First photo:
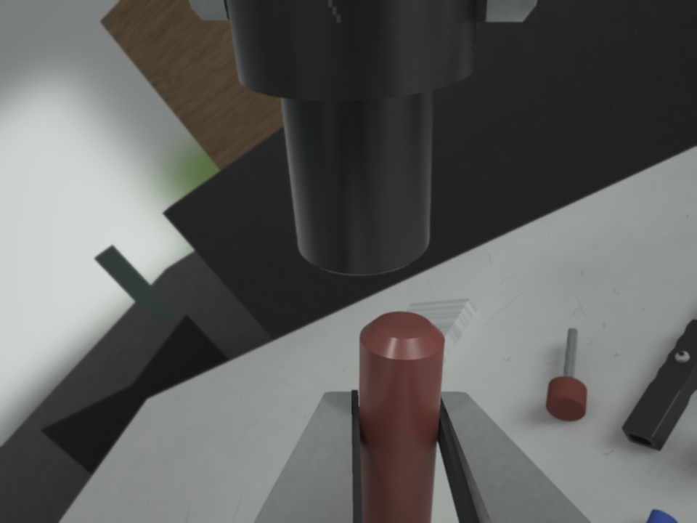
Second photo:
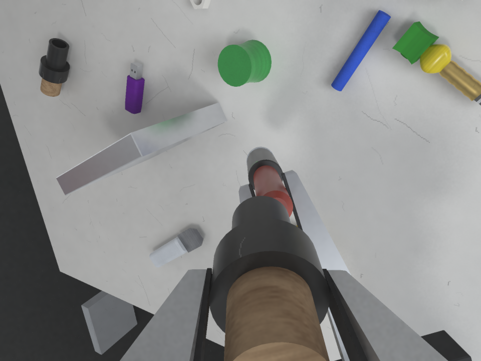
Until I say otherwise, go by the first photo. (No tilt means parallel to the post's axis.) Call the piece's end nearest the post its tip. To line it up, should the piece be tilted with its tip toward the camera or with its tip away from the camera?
Tilt it 10° with its tip toward the camera.

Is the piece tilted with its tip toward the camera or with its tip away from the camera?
It's tilted 10° with its tip away from the camera.

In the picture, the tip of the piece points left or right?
right

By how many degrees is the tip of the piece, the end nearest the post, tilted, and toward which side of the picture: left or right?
2° to the right

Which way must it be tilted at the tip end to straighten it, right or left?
left

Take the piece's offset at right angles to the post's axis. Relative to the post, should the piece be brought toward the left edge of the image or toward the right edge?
It should be brought toward the right edge.

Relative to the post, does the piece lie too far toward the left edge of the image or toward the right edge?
It lies too far toward the left edge.

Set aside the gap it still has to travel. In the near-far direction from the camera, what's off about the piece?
It's too far from the camera.
